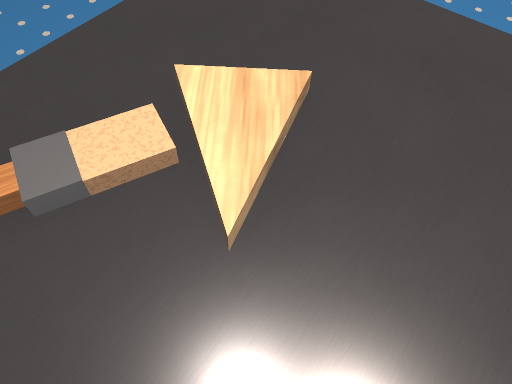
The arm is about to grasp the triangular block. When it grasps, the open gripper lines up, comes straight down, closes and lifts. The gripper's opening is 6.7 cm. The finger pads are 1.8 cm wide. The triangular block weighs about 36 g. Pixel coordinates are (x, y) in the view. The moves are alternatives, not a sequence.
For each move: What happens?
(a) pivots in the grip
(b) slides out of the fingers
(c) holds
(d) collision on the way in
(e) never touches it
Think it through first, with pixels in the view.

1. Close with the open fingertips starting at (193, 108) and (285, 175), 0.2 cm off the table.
Way in: a finger hits the triangular block at (184, 96).
Answer: d

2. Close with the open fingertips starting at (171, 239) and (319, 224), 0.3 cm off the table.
Way in: clear.
The fingers overlap it by 1.1 cm from their tips.
Width at the pads: 1.1 cm
Once gripped, the pads press on it about 20° from head-on.
Weight: about 36 g
Center of mass: (239, 122), 6.2 cm horizontally from the middle of where it's gripped
The pads can hold that.
Answer: c

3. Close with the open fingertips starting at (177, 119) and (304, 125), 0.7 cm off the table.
Way in: a finger hits the paintbrush at (162, 123).
Answer: d
